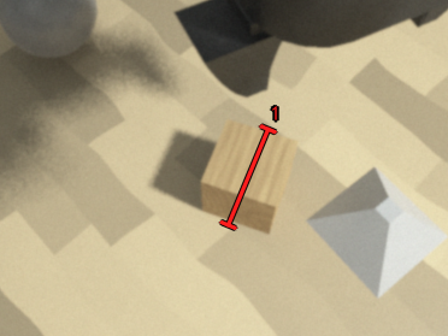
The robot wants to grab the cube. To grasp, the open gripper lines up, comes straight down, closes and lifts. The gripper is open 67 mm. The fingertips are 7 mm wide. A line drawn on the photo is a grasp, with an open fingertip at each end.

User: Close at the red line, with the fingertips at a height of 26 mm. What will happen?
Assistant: It's held firmly, and lifts cleanly.
